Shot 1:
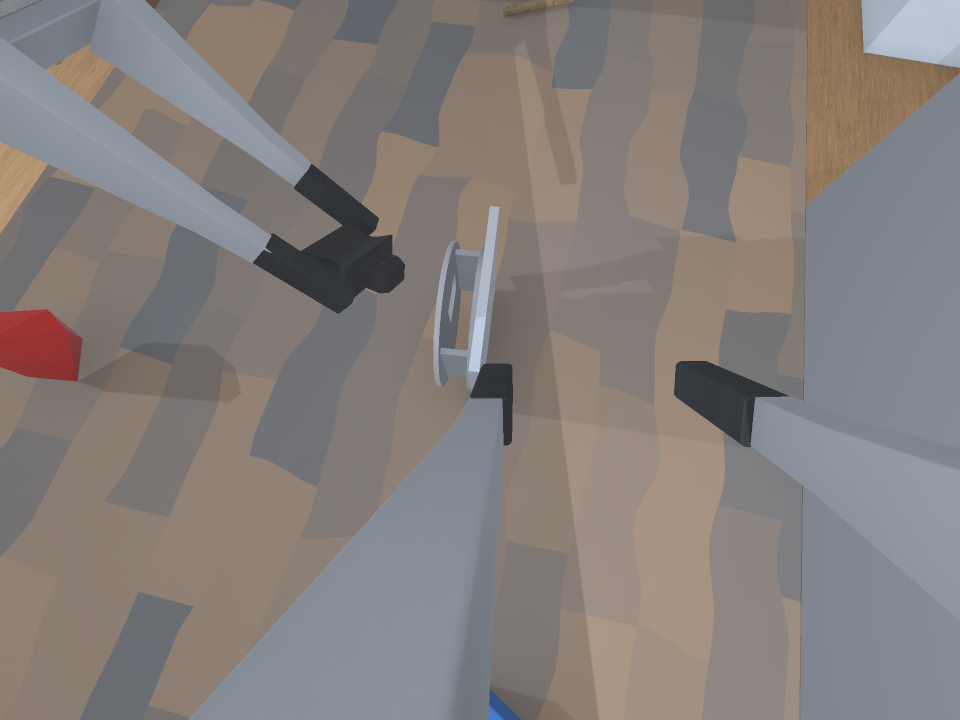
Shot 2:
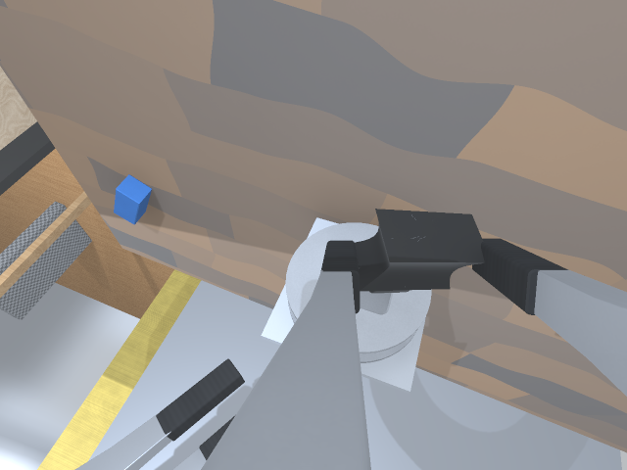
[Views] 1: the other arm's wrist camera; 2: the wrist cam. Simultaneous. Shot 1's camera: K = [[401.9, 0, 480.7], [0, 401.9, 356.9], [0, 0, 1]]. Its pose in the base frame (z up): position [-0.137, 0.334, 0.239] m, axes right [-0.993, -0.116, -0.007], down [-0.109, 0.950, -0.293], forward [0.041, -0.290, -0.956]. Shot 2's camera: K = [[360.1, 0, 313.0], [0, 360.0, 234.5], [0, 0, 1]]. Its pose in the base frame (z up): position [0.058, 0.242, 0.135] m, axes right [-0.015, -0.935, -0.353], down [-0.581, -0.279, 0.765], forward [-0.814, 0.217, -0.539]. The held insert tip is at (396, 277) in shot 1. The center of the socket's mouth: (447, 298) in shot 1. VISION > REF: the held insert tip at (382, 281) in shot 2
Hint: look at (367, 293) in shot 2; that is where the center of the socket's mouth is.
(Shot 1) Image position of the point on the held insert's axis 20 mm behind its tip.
(362, 264)
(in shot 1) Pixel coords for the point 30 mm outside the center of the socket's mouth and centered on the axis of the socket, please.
(390, 292)
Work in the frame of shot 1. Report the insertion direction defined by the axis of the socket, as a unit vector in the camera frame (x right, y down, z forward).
[0.99, 0.11, -0.04]
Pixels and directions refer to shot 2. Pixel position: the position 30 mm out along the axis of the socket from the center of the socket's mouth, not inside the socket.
(374, 263)
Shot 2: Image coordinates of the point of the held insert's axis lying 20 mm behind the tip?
(405, 261)
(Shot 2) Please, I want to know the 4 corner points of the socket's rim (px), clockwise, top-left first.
(350, 274), (393, 287), (385, 315), (341, 300)
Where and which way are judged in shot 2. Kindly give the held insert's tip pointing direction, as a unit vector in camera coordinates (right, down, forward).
[-0.29, 0.50, 0.81]
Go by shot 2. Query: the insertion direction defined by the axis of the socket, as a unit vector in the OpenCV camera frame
[0.02, 0.58, 0.81]
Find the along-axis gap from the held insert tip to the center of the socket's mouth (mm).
26.6
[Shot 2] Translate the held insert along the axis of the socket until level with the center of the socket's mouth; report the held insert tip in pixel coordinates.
(375, 307)
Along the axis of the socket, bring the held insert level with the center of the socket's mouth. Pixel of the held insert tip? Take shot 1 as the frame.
(448, 283)
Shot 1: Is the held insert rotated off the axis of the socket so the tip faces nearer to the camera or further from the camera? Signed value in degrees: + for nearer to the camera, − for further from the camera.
11
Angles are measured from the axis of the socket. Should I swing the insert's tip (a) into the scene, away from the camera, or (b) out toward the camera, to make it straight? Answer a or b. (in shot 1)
a
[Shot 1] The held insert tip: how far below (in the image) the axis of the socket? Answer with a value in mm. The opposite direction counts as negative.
-7.4
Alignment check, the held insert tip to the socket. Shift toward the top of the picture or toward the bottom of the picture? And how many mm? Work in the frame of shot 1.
7.4 mm down
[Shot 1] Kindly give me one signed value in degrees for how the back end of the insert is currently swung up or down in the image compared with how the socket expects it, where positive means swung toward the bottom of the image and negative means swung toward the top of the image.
-15°
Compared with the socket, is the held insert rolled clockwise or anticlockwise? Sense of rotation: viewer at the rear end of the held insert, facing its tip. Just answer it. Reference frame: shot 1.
anticlockwise
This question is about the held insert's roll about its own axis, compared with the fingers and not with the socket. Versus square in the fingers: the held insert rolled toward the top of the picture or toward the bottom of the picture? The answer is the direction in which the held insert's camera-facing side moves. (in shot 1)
up
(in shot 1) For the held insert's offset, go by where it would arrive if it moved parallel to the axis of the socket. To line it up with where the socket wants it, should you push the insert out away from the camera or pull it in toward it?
Push out
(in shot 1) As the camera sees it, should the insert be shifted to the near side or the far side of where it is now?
the far side
